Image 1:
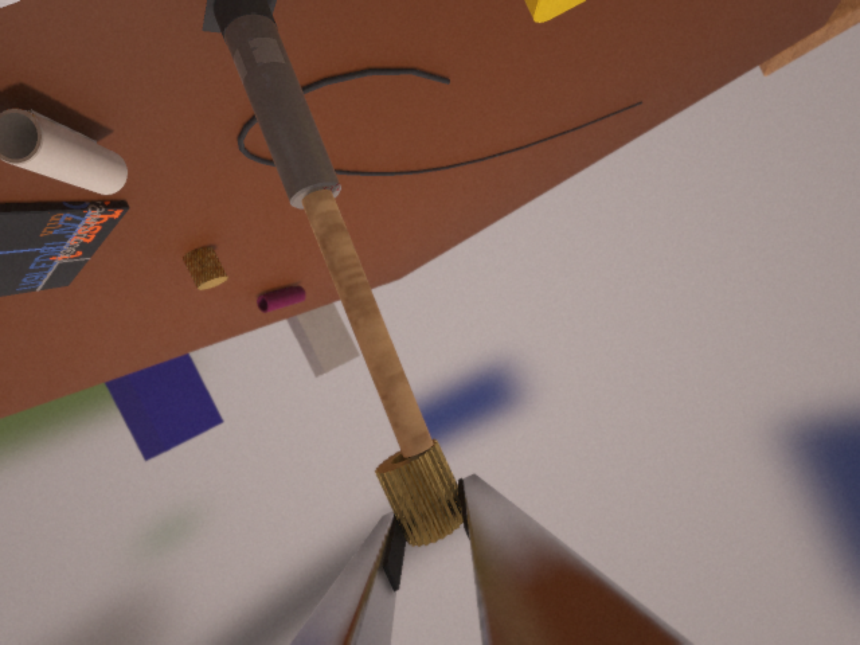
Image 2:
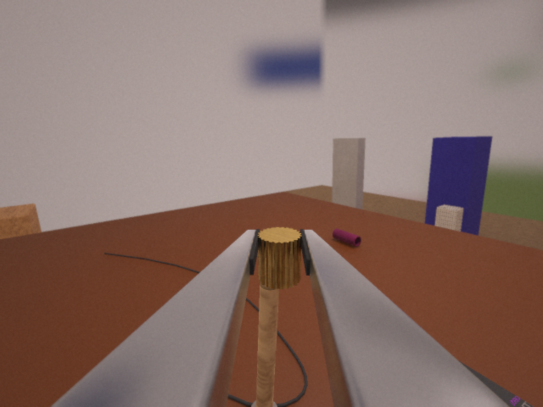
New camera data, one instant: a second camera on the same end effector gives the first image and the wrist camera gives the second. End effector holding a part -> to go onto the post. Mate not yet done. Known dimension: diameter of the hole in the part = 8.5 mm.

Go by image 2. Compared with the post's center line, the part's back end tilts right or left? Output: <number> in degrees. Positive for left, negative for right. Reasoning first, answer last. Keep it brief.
Leading end at (279, 278)
10 mm back along its center line: (279, 256)
If it were straight, that would be at (280, 257)
The difference has a component of 1.2 px left
At about 2.38 px/mm, that's 1.2 / 2.38 = 0.5 mm
Its back end leans asin(0.5 / 10) = 3° that way, so its leading end points right
Final answer: 3

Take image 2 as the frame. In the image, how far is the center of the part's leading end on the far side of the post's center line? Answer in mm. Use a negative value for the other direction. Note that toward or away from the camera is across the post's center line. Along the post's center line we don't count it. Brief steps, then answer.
Image 2: leading end at (279, 278), post at (269, 284)
Image 1: leading end at (406, 455), post at (418, 450)
Let g be the gap along the axis, d the offset away from image 2's camera, and s the offset to the right in image 2
s ≈ 4.0 mm
In image 2 it looks 2.8 mm out along the axis: 0.84 g + 0.54 d - 0.01 s = 2.8
In image 1 it looks 0.0 mm out along the axis: 0.98 g - 0.21 d - 0.03 s = 0.0
Solving: g = 0.9 mm, d = 3.8 mm
Final answer: 3.8

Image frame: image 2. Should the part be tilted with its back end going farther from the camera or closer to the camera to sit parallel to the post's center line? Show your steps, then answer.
If it were straight, the part would be seen about 59° from end-on
It's seen about 60° from end-on
Its back end leans 60 - 59 = 1° farther from the camera, so its leading end points closer to the camera
Final answer: closer
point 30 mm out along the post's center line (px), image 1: (463, 561)
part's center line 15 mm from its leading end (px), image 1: (430, 507)
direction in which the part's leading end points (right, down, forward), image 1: [-0.42, -0.91, 0.00]
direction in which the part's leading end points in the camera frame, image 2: [0.01, 0.97, 0.25]
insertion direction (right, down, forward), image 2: [-0.04, 0.96, 0.29]
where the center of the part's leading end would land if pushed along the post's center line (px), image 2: (279, 280)
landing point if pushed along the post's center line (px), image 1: (404, 452)
